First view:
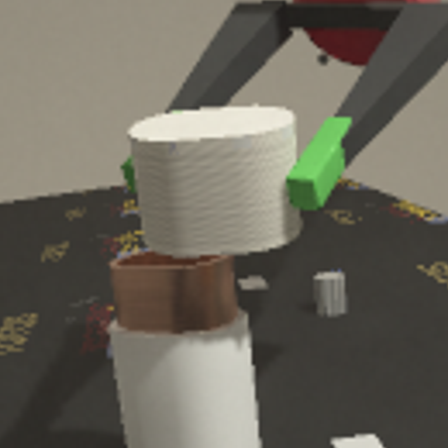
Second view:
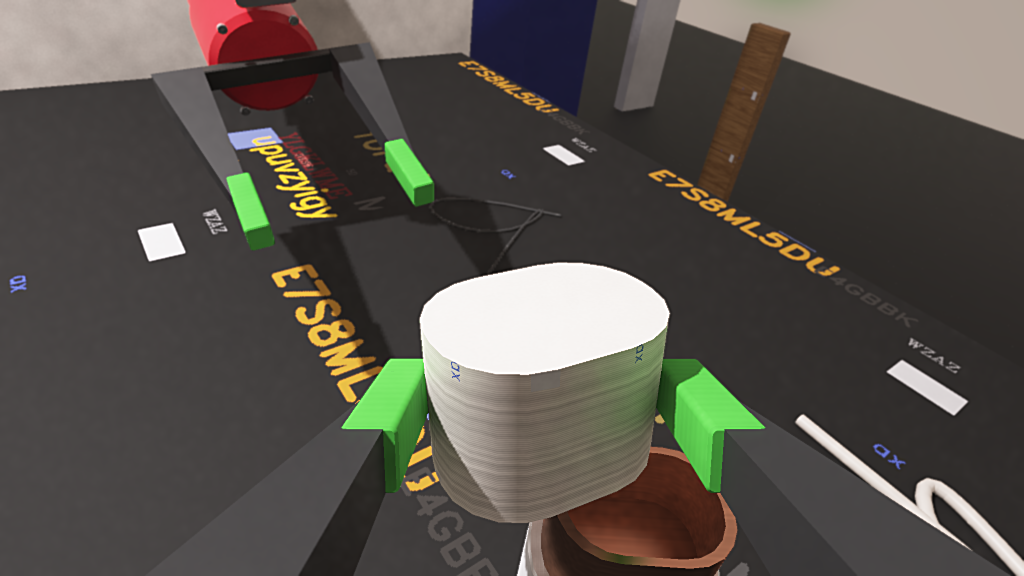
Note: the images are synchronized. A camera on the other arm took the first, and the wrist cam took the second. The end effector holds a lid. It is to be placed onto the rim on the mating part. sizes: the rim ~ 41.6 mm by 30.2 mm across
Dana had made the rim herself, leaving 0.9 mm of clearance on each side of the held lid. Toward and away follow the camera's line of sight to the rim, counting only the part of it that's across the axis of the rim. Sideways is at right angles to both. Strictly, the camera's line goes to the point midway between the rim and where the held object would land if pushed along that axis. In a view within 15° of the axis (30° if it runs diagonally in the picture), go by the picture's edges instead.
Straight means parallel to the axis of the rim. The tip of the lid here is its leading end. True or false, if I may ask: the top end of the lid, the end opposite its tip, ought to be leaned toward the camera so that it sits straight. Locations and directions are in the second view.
True
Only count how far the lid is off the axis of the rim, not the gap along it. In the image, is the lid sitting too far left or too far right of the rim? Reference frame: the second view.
Left
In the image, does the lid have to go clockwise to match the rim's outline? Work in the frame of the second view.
Yes.
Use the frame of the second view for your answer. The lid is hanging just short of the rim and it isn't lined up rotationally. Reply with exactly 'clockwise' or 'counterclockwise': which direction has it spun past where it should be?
counterclockwise
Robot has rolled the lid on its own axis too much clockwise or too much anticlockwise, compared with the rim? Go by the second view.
anticlockwise
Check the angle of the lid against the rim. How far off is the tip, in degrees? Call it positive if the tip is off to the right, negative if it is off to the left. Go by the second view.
+9°
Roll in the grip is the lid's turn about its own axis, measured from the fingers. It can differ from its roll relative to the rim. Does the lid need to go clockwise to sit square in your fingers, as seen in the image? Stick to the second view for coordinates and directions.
Yes
